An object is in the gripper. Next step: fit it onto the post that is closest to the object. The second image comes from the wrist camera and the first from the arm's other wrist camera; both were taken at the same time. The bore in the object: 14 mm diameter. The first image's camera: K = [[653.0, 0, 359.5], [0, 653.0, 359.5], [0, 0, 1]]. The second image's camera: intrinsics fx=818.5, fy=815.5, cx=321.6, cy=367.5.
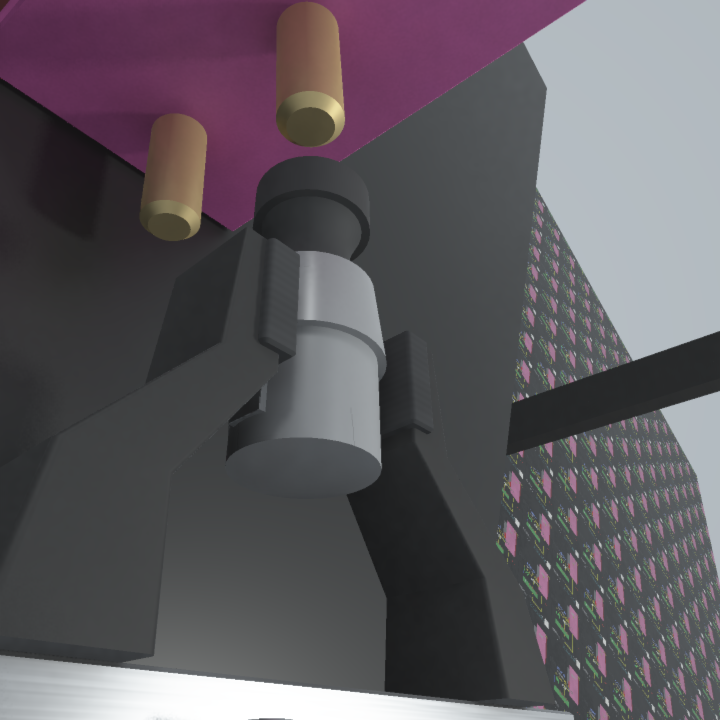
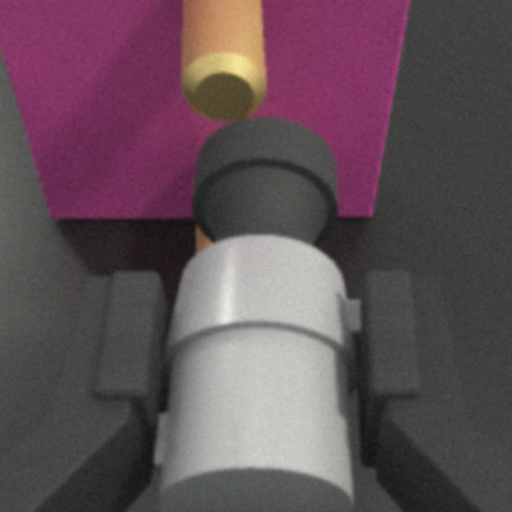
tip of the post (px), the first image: [310, 127]
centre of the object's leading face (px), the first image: [312, 199]
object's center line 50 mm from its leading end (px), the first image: [305, 428]
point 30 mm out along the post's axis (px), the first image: [314, 248]
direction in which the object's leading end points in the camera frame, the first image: [-0.02, -0.84, 0.54]
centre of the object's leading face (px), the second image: [266, 171]
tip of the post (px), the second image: [224, 97]
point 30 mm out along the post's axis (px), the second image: [227, 239]
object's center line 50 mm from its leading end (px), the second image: [258, 455]
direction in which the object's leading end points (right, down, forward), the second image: [-0.02, -0.84, 0.54]
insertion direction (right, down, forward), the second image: [-0.08, -0.84, 0.54]
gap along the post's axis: 10.9 mm
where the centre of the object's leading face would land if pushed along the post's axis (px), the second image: [263, 124]
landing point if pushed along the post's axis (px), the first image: [311, 160]
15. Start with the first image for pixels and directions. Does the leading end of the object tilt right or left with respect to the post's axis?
right
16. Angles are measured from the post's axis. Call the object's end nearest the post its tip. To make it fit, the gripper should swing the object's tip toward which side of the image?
Left
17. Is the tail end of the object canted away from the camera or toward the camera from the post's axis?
toward
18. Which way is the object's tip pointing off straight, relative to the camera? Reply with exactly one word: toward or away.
away
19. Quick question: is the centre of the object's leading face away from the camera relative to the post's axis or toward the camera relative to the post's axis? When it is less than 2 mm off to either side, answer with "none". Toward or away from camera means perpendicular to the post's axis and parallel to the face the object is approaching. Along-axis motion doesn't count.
away
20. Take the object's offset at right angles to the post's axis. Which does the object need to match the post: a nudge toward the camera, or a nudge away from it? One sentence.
It needs a nudge toward the camera.
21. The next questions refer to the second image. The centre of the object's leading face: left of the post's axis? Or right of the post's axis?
right
